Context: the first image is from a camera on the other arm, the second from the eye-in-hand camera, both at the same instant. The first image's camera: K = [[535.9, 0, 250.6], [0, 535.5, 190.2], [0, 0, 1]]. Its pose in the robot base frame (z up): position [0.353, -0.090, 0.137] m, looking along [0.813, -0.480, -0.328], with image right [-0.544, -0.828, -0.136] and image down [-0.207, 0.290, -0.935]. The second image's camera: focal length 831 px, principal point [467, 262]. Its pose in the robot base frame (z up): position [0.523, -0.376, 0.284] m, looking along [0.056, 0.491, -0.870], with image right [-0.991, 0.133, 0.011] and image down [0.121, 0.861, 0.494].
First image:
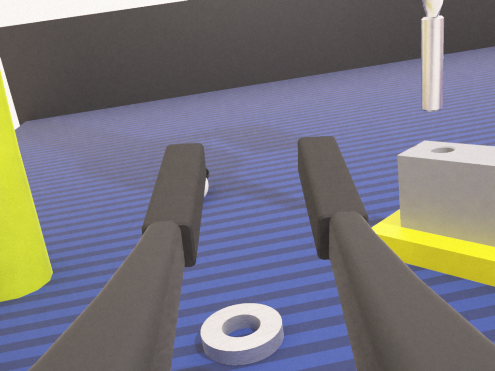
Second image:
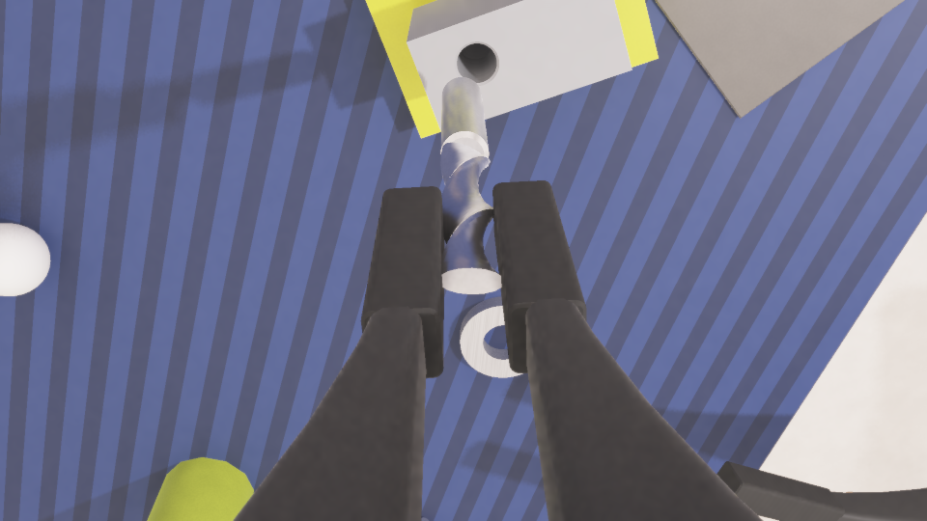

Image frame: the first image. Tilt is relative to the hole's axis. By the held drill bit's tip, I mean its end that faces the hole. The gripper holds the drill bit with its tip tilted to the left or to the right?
The tip is tilted to the left.
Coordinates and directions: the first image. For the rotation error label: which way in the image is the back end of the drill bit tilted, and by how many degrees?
Right, 2°
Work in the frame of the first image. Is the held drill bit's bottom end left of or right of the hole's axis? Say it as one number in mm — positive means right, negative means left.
-5
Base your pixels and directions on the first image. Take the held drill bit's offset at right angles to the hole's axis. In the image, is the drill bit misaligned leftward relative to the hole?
Yes
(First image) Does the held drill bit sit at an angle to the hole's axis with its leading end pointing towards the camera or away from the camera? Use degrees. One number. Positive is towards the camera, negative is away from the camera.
1
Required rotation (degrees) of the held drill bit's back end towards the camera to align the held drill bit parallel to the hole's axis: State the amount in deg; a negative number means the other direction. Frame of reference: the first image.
1
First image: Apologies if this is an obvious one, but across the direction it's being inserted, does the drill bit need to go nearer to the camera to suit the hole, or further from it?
nearer
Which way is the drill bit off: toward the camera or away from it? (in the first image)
Away from the camera, 2 mm.
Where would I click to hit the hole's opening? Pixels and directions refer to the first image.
[442, 149]
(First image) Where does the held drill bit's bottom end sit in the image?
[431, 109]
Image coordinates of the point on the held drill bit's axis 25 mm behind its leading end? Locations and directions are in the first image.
[432, 59]
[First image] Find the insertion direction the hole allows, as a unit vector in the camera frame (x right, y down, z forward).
[0.14, 0.93, 0.33]
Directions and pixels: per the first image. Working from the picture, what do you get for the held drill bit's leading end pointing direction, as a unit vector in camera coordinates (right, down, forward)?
[0.10, 0.94, 0.32]
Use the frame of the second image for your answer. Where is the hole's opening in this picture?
[476, 64]
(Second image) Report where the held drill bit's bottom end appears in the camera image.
[461, 95]
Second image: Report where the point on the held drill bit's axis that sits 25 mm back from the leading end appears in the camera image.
[463, 125]
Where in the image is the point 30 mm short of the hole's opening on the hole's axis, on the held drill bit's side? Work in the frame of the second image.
[479, 98]
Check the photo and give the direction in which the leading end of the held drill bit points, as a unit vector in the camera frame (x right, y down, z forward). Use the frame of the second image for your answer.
[-0.02, -0.46, 0.89]
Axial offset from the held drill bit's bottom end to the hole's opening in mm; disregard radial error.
21 mm
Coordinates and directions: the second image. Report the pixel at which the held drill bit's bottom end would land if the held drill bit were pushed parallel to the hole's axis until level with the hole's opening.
[461, 72]
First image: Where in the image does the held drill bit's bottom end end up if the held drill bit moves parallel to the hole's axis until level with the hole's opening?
[432, 149]
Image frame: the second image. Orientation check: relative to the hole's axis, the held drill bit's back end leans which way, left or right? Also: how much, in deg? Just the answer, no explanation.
1° right
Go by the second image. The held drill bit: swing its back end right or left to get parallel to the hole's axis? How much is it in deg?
1° left
